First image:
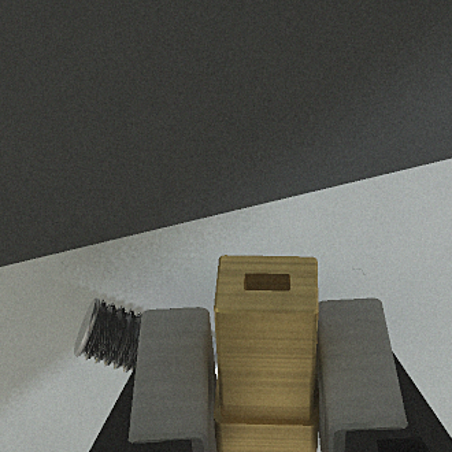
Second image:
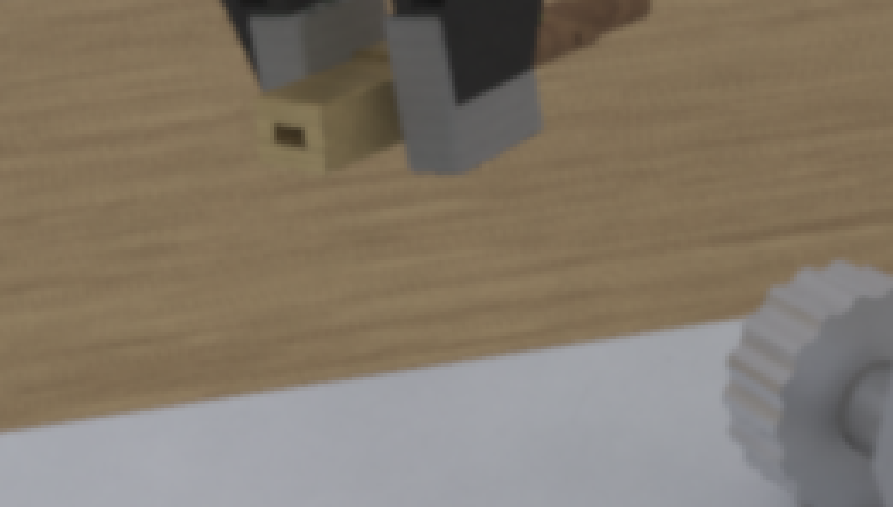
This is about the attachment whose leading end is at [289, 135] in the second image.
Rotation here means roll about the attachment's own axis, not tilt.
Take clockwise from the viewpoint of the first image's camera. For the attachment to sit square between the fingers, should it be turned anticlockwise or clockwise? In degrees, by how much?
4° anticlockwise
